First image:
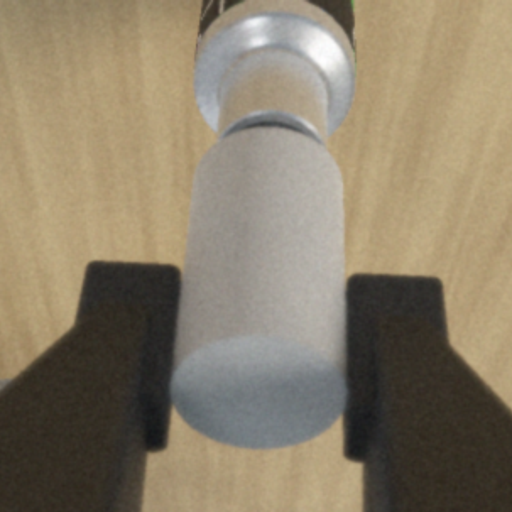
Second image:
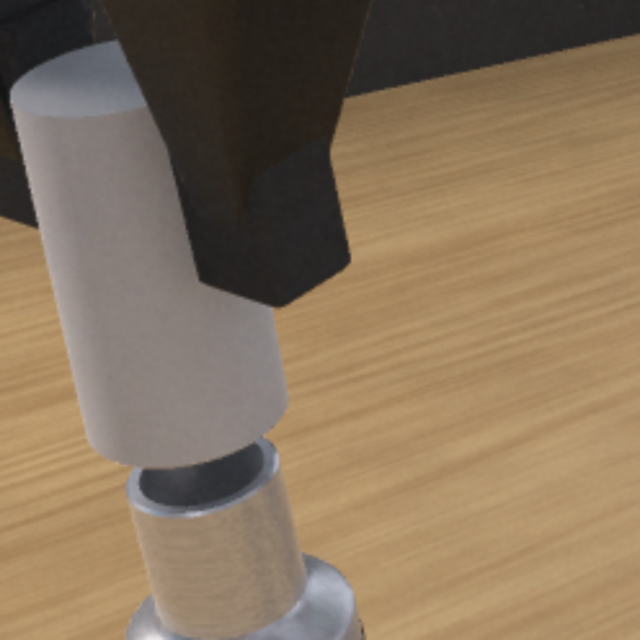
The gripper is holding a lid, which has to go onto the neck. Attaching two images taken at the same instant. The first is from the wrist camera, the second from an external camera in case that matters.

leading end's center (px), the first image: x=267, y=188
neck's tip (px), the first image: x=270, y=161
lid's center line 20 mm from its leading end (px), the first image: x=262, y=312
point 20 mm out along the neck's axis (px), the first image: x=265, y=271
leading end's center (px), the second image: x=188, y=416
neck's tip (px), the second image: x=201, y=469
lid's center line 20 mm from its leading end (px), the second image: x=144, y=205
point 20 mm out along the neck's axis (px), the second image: x=151, y=267
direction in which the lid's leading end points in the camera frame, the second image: [0.15, 0.91, 0.37]
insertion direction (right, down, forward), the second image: [0.18, 0.90, 0.40]
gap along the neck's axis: 6 mm
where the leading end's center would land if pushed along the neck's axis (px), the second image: x=201, y=471
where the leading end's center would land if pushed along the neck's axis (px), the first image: x=269, y=160
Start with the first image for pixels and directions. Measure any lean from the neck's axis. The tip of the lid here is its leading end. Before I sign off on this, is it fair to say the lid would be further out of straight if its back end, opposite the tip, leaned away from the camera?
Yes
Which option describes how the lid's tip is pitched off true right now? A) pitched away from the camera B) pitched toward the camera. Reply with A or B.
B
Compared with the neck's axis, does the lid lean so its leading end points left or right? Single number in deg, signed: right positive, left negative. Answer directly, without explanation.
0
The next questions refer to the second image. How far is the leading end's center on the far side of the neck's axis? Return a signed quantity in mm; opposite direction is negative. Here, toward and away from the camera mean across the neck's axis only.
0
